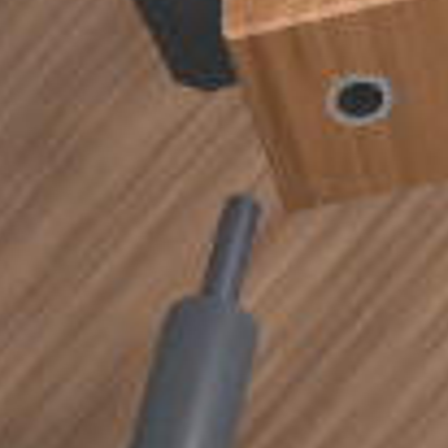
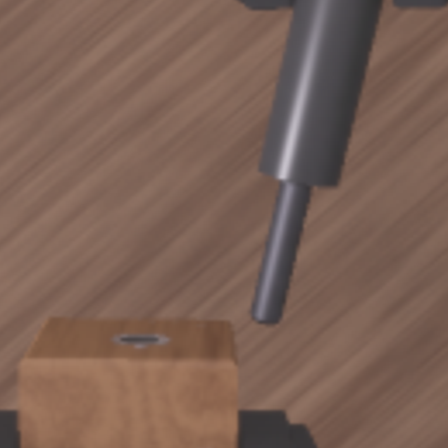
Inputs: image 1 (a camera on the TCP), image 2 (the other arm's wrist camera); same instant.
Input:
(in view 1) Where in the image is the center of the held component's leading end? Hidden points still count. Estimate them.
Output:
(242, 202)
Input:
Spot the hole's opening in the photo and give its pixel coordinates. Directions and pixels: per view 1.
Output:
(359, 99)
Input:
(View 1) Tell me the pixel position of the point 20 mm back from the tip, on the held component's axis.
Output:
(207, 343)
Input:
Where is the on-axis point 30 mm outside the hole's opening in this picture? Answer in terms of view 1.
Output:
(378, 326)
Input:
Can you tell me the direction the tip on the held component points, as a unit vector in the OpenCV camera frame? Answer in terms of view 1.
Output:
[0.22, -0.80, 0.56]
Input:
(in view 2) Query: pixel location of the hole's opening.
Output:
(140, 339)
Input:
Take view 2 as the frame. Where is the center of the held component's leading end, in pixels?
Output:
(264, 322)
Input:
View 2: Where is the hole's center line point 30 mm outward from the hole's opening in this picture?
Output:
(142, 75)
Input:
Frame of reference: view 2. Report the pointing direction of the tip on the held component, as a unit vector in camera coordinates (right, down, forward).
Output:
[-0.19, 0.93, 0.30]
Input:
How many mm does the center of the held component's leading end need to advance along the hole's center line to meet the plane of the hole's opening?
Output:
0.4 mm
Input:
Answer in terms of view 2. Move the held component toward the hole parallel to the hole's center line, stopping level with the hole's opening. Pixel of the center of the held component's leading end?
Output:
(264, 325)
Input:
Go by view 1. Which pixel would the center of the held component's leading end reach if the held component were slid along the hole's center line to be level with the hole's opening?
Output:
(242, 199)
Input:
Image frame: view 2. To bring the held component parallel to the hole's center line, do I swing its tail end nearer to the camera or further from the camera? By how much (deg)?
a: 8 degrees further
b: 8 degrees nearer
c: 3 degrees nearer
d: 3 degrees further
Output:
d
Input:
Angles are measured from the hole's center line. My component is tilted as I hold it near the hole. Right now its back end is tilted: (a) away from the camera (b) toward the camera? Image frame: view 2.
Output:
b
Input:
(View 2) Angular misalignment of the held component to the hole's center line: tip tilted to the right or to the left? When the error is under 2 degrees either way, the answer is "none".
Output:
Left
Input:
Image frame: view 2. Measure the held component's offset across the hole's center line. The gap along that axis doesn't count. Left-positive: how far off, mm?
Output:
-14.8 mm
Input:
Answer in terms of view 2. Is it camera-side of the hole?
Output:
No.
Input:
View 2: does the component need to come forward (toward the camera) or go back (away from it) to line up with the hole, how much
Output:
forward, 10.4 mm
